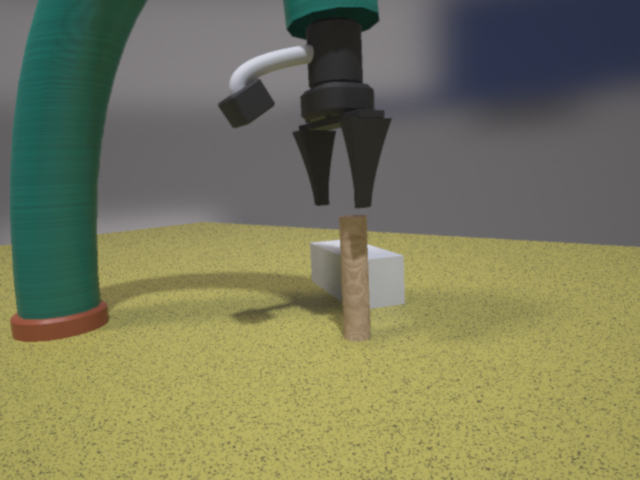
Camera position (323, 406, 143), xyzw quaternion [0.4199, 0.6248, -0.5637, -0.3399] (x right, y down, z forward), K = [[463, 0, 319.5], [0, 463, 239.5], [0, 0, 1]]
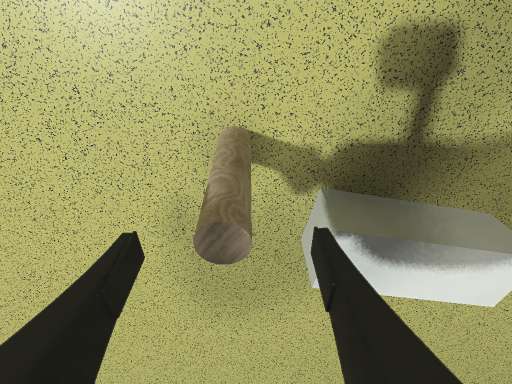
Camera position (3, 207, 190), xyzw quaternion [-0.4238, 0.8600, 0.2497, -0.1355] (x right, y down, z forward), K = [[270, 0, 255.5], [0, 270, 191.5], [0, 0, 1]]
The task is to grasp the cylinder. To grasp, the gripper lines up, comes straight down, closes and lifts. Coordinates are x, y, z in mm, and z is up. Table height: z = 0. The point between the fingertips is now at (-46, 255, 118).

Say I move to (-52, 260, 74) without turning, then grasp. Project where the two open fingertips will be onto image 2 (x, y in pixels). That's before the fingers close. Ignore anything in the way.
(171, 195) and (292, 192)

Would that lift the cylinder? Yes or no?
Yes

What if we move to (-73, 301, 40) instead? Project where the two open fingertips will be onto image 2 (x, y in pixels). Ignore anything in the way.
(165, 217) and (254, 215)

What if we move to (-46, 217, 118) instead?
(220, 190) and (413, 185)
